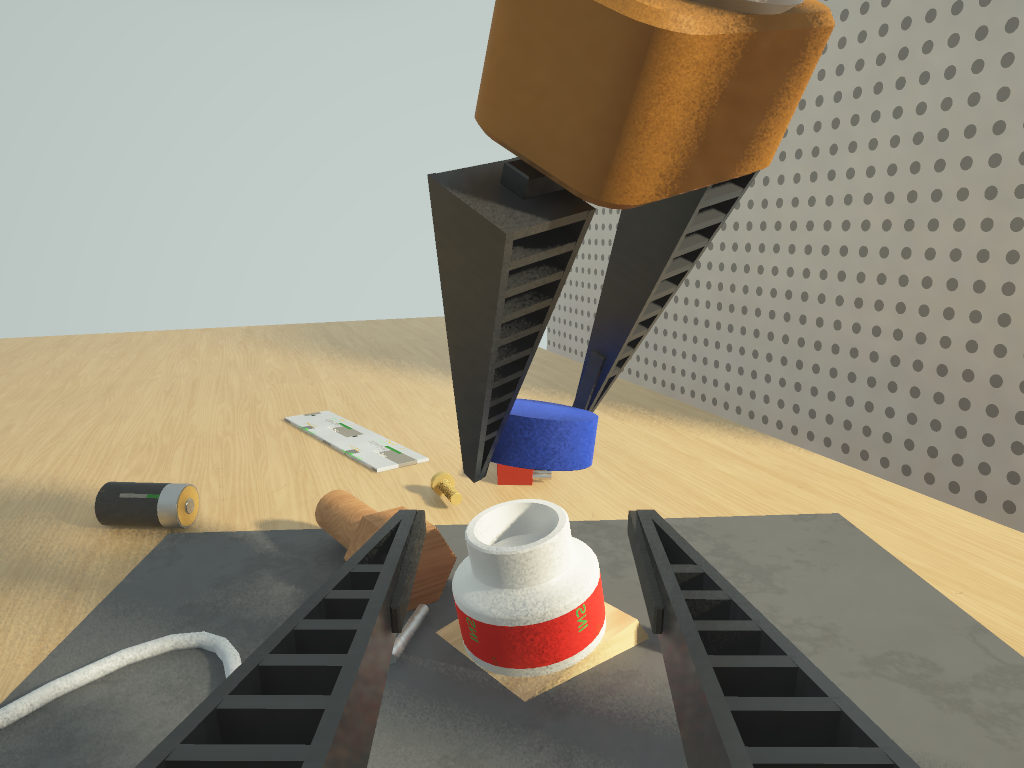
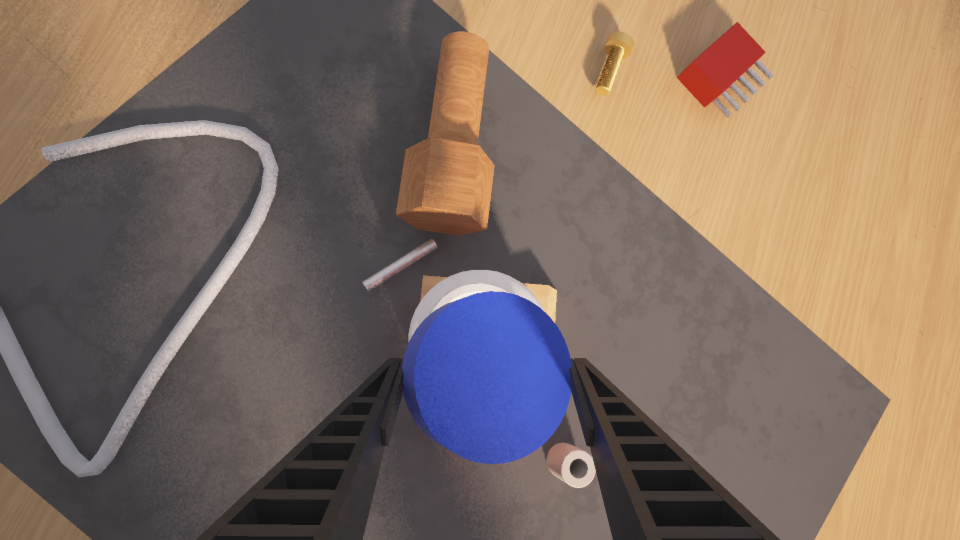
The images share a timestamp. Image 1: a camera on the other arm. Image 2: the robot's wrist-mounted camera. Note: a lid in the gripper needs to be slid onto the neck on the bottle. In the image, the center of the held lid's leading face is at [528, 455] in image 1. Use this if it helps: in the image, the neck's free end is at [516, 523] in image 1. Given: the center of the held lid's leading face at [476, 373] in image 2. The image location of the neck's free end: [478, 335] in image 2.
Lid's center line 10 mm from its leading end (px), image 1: [531, 429]
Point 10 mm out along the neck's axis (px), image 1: [512, 501]
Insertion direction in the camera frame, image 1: [0.15, 0.93, 0.32]
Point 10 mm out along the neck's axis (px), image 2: [478, 333]
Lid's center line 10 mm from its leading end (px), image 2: [487, 374]
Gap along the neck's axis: 34.0 mm
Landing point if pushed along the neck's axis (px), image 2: [478, 373]
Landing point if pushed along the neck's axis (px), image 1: [541, 533]
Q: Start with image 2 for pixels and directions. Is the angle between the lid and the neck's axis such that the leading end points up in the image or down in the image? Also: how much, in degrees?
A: 2° up
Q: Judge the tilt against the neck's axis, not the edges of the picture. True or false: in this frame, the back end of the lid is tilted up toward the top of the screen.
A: False
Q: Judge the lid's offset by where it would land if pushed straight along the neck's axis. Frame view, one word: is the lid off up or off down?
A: down
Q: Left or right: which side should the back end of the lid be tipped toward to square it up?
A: Left
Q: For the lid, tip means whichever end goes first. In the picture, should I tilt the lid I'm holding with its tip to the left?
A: No
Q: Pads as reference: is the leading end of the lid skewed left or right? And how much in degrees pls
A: 20° left
